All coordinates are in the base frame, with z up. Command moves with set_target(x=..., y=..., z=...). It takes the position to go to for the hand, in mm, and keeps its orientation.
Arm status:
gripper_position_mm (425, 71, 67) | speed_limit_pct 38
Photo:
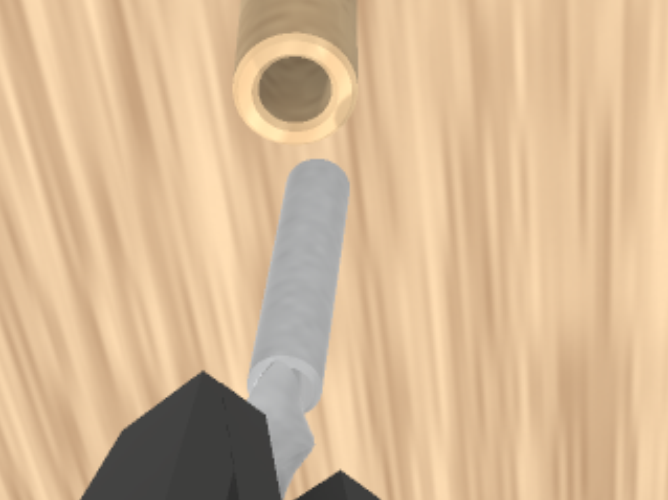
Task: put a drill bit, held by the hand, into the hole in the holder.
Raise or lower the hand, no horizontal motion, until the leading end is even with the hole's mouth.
set_target(x=425, y=71, z=62)

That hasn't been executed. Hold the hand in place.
set_target(x=425, y=71, z=67)
